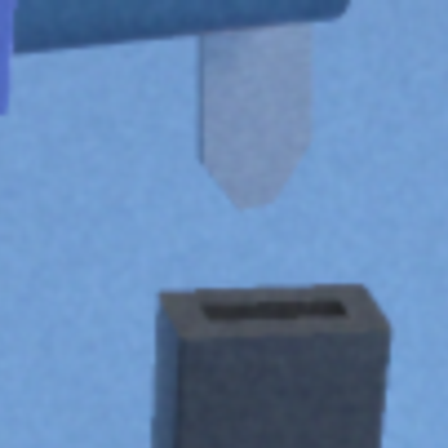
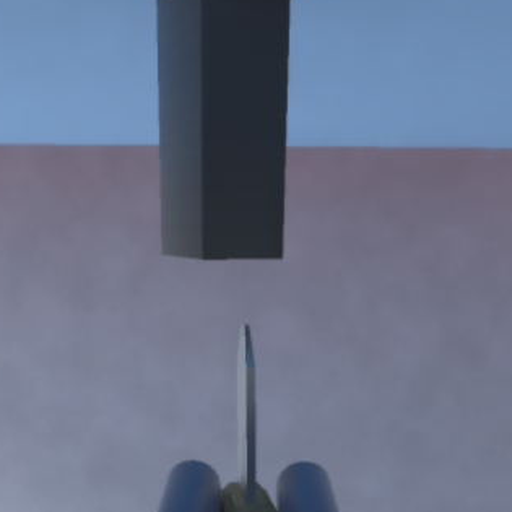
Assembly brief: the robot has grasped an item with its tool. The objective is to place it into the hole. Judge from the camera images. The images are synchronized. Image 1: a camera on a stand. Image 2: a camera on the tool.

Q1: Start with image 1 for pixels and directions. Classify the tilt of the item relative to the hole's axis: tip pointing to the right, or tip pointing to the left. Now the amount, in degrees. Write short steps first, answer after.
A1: Tip at (254, 205)
20 mm back along its center line: (255, 66)
If it were straight, that would be at (263, 66)
The difference has a component of 7.8 px to the left
At about 7.28 px/mm, that's 7.8 / 7.28 = 1.1 mm
Its tail end leans asin(1.1 / 20) = 3° that way, so its tip points to the right
So: 3° right

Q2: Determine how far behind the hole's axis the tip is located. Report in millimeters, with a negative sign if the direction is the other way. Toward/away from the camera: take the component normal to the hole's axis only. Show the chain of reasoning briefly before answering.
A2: Image 1: tip at (254, 205), hole at (274, 310)
Image 2: tip at (245, 324), hole at (217, 256)
Let g be the gap along the axis, d the offset away from image 1's camera, and s the offset to the right in image 1
s ≈ -3.8 mm
In image 1 it looks 14.1 mm out along the axis: 0.91 g + 0.41 d = 14.1
In image 2 it looks 5.8 mm across the axis (right is positive): 0.83 d - 0.56 s = 5.8
Solving: g = 13.5 mm, d = 4.4 mm
So: 4.4

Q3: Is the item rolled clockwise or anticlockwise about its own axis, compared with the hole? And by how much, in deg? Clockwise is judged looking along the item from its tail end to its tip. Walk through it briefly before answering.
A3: Across its tip, its midline runs from (237, 209) to (271, 202)
Matched to the hole, that would run from (235, 207) to (273, 204)
So it's rolled about 14° anticlockwise
So: 14° anticlockwise

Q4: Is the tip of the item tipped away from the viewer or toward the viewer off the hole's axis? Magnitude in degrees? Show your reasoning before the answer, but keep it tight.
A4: If it were straight, the item would be seen about 68° from end-on
It's seen about 67° from end-on
Its tail end leans 68 - 67 = 1° toward the viewer, so its tip points away from the viewer
So: 1° away
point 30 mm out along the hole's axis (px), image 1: (288, 105)
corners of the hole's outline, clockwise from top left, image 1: (199, 304), (339, 299), (349, 316), (208, 321)
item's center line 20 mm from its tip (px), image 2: (246, 418)
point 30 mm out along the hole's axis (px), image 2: (217, 401)
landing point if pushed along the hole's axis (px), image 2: (246, 257)
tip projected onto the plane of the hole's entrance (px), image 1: (248, 295)
